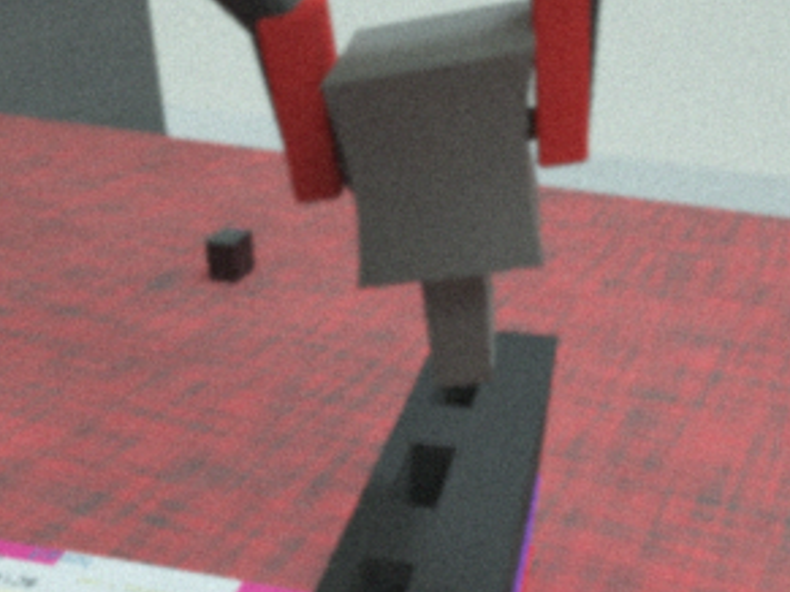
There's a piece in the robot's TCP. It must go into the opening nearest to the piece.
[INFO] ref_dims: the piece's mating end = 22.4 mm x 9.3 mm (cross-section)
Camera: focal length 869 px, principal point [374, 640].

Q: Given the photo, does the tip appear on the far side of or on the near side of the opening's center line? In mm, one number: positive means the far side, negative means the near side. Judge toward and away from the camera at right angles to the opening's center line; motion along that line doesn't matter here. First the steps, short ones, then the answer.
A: Tip at [466, 353], opening at [423, 473]
Gap along the axis ≈ 26.9 mm
Pushed straight in, it lands at [456, 491]
Its miss has a component of 16.7 px to the near side
Scale that way ≈ 2.83 px/mm
Offset = 16.7 / 2.83 = 5.9 mm
Answer: -5.9

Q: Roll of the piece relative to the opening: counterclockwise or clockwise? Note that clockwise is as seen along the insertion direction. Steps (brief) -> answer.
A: Across its tip, its midline runs from [440, 356] to [493, 350]
Matched to the opening, that would run from [440, 354] to [493, 352]
So it's rolled about 7° counterclockwise
Answer: counterclockwise

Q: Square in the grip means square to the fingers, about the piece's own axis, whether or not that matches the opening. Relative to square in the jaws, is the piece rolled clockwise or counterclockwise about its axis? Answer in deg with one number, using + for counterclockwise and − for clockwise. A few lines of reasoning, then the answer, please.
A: Across its tip, its midline runs from [440, 356] to [493, 350]
Square in the fingers, that would run from [440, 356] to [493, 350]
So it's rolled about 0°
Answer: 0

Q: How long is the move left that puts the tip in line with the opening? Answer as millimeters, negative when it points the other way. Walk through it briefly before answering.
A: Tip at [466, 353], opening at [423, 473]
Gap along the axis ≈ 26.9 mm
Pushed straight in, it lands at [456, 491]
Its miss has a component of 34.4 px right
Scale that way ≈ 5.28 px/mm
Offset = 34.4 / 5.28 = 6.5 mm
Answer: 6.5

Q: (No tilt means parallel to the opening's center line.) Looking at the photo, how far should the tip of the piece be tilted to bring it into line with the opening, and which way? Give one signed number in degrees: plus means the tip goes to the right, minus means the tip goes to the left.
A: -10°

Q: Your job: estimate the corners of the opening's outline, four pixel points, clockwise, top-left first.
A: [411, 441], [457, 447], [436, 508], [385, 501]

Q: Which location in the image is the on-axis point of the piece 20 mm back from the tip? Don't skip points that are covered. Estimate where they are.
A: [454, 228]

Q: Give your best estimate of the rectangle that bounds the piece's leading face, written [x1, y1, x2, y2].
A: [436, 322, 494, 387]

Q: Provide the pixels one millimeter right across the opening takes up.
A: 5.2

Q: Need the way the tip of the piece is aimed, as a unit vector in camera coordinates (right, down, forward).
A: [0.17, 0.71, 0.68]

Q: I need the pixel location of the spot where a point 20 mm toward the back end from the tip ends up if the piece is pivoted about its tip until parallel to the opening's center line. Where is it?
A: [476, 225]

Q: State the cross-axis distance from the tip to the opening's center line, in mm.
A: 8.8 mm
